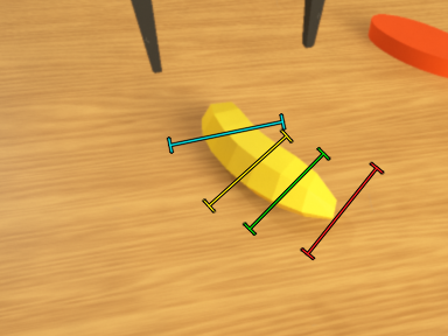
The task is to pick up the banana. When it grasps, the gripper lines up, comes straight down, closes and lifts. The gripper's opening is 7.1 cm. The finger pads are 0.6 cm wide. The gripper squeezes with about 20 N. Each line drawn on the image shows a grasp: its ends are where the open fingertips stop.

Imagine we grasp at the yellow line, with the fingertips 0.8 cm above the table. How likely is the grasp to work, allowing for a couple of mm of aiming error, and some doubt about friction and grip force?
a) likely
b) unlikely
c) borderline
a
